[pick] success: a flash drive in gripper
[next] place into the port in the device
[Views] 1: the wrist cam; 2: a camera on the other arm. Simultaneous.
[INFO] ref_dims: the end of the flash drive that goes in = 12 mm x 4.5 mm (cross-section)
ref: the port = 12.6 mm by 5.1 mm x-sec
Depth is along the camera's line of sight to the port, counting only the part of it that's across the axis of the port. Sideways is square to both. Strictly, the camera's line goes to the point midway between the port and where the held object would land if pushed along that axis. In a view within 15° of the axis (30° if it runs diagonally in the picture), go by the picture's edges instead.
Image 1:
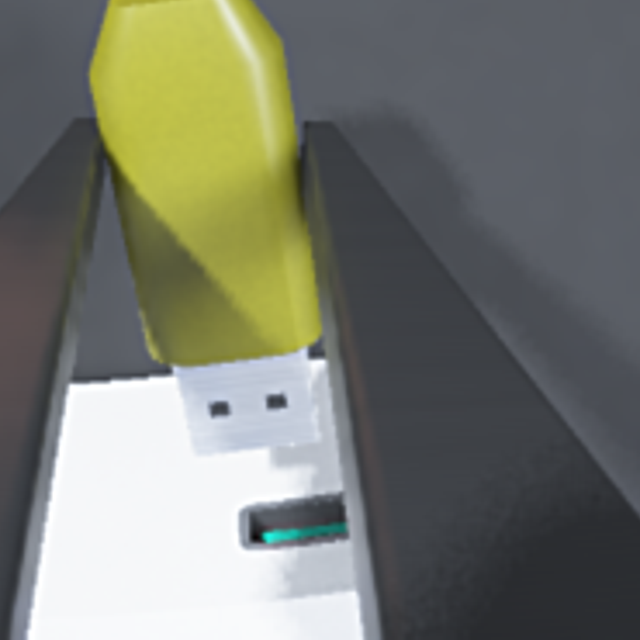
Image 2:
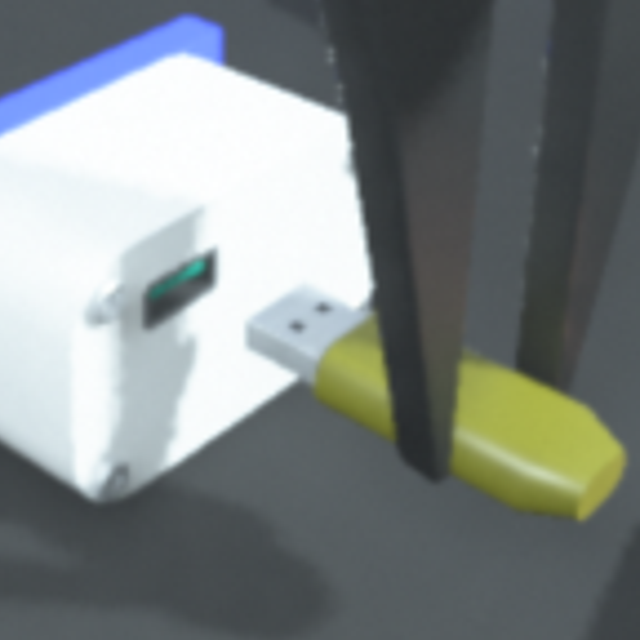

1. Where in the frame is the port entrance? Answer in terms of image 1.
(311, 520)

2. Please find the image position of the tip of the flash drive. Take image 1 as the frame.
(256, 437)

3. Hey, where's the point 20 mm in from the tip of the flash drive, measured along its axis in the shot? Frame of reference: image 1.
(223, 265)

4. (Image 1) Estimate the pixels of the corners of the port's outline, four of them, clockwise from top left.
(248, 510), (371, 495), (377, 528), (249, 544)

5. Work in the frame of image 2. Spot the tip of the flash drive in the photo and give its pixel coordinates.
(272, 313)

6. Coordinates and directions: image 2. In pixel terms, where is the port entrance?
(181, 287)

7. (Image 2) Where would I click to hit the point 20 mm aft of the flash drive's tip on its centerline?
(404, 382)

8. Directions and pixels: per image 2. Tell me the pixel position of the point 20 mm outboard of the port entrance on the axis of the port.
(303, 350)

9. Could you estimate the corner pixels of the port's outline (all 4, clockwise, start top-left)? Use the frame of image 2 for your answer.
(148, 290), (214, 251), (213, 284), (148, 324)

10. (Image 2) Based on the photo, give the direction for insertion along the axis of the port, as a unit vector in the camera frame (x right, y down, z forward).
[-0.72, -0.29, 0.63]

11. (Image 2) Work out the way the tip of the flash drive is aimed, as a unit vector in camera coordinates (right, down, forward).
[-0.74, -0.32, 0.60]

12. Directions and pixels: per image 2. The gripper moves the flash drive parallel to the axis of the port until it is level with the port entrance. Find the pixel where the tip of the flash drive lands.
(203, 278)

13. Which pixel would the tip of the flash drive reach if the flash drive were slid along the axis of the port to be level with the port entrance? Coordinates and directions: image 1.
(269, 521)

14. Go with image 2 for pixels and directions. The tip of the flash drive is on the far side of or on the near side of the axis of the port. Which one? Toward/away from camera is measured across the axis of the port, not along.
Far side

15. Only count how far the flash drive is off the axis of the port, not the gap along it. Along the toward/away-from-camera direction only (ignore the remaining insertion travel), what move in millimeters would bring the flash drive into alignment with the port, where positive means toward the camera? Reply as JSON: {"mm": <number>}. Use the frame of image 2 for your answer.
{"mm": 3.6}

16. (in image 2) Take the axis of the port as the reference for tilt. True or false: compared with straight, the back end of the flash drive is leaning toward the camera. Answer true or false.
false

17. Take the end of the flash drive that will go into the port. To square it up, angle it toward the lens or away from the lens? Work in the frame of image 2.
Away from the lens
